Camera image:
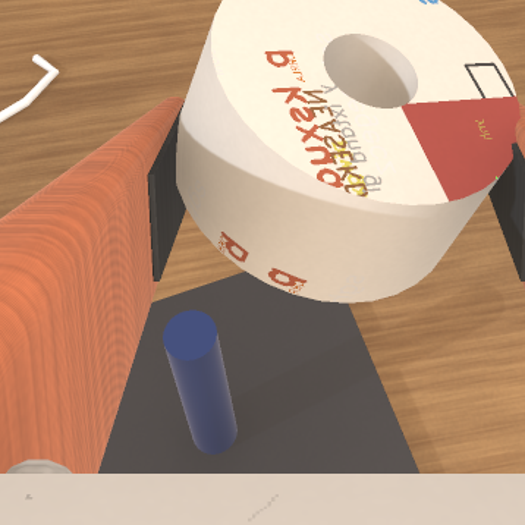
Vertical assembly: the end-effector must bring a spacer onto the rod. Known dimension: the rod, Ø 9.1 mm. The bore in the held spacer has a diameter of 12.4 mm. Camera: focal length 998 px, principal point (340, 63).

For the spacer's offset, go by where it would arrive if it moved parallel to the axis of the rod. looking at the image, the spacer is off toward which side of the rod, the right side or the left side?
the right side
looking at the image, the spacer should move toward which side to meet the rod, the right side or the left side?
the left side
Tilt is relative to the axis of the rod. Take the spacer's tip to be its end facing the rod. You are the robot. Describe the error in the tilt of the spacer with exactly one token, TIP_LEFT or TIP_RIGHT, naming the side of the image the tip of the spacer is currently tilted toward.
TIP_LEFT
